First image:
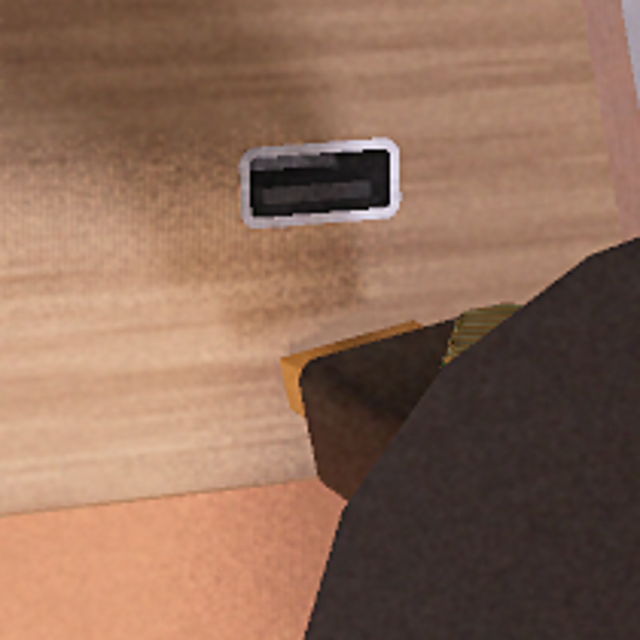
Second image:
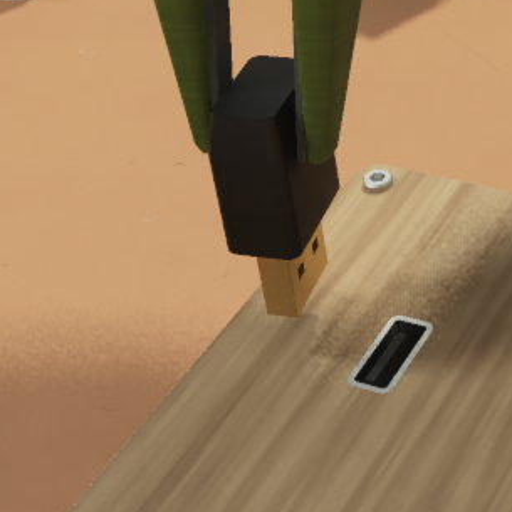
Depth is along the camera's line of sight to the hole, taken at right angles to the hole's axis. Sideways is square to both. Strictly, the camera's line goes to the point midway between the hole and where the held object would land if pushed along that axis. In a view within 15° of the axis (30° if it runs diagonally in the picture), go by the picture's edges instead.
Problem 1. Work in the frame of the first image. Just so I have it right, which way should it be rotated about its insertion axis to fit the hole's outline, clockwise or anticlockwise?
Clockwise
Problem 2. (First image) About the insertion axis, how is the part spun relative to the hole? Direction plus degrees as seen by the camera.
CCW 10°
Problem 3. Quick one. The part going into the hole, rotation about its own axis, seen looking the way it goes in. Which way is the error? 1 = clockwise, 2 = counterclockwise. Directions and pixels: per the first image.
2
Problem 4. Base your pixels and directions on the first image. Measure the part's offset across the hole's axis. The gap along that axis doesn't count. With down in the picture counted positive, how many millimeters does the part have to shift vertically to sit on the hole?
-12.7 mm
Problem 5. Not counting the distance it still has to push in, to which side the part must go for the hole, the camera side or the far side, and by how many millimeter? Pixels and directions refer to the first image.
To the camera side, 5.7 mm.
